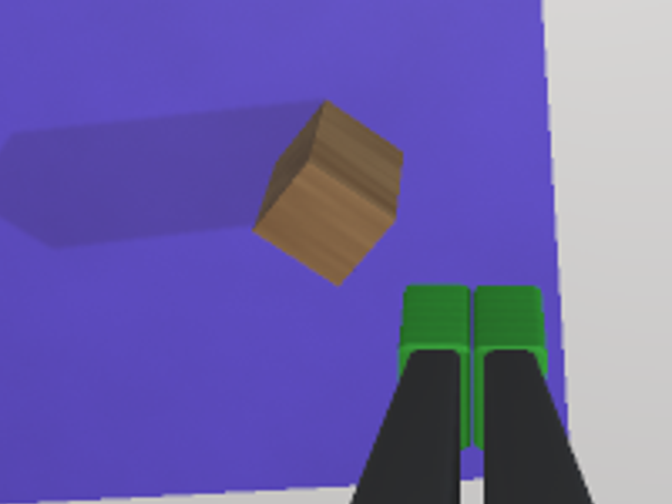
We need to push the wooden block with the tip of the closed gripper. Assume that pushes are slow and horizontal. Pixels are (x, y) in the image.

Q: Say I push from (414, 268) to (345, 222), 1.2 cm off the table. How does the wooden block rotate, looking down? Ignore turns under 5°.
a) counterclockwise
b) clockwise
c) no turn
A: b
